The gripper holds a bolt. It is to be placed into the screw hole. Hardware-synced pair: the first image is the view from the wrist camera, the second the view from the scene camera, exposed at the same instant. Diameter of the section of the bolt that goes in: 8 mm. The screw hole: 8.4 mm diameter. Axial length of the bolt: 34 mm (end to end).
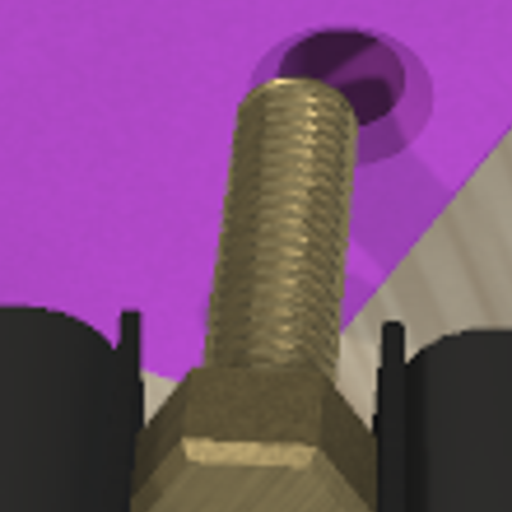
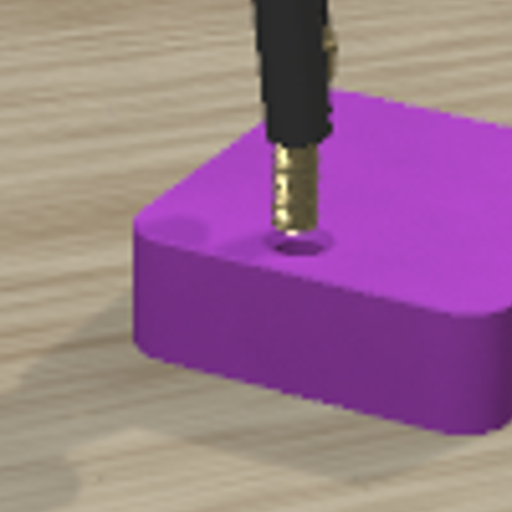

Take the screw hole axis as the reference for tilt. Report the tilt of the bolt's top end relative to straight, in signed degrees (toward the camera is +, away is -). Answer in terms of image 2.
-3°
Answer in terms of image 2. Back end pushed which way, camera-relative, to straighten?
Toward the camera.
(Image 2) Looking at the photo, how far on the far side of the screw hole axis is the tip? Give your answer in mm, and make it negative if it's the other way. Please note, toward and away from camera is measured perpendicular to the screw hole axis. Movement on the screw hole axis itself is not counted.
2.8
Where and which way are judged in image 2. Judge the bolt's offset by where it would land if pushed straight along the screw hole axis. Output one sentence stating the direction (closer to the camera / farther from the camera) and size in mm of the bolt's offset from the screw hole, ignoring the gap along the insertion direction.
The bolt is 2.8 mm farther from the camera.
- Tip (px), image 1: (297, 120)
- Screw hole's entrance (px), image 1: (340, 97)
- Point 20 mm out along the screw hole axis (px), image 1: (337, 317)
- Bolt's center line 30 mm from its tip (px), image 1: (257, 469)
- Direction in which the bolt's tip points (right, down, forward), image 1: [0.09, -0.65, 0.75]
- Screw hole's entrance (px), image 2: (299, 240)
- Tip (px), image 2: (295, 225)
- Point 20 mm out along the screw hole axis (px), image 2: (301, 132)
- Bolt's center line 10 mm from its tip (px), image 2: (295, 170)
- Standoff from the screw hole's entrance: 1.5 mm
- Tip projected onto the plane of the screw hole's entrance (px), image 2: (295, 233)
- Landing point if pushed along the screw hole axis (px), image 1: (297, 105)
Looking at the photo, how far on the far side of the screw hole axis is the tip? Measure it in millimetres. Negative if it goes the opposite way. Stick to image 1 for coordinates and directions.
0.7
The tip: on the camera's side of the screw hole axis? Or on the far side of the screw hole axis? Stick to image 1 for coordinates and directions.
Far side
